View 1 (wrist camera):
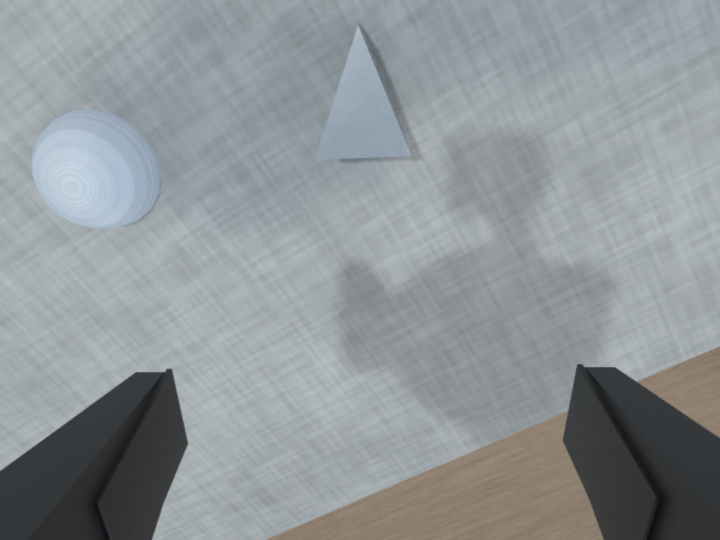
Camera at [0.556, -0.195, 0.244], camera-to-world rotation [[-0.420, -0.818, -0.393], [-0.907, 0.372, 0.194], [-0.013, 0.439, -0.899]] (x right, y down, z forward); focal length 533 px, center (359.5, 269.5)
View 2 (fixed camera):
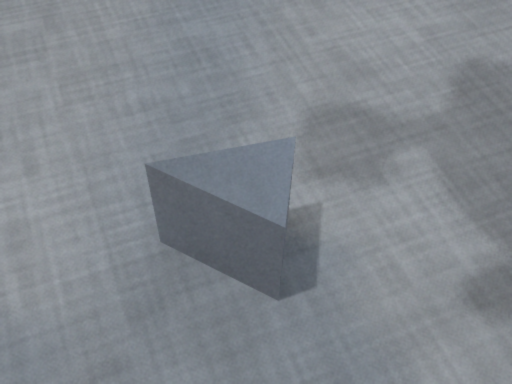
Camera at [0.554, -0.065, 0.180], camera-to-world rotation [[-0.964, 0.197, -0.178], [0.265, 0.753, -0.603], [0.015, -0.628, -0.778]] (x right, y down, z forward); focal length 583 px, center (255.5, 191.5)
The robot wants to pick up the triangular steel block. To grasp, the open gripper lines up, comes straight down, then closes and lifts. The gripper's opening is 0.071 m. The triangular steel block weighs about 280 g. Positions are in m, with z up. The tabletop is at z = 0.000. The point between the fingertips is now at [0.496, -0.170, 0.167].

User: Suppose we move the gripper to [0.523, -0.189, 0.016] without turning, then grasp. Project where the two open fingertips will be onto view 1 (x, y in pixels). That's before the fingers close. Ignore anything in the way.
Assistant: [300, 99] and [473, 95]

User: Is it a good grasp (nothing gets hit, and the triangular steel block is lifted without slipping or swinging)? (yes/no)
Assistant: yes
